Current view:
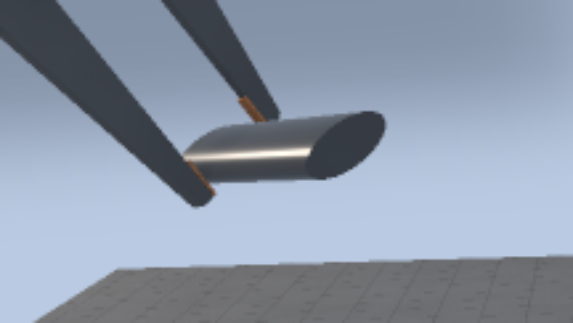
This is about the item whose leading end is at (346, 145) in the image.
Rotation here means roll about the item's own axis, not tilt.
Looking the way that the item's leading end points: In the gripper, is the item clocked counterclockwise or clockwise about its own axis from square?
Counterclockwise
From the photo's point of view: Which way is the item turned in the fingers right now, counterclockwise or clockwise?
Clockwise
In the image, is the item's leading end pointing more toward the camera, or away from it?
Toward
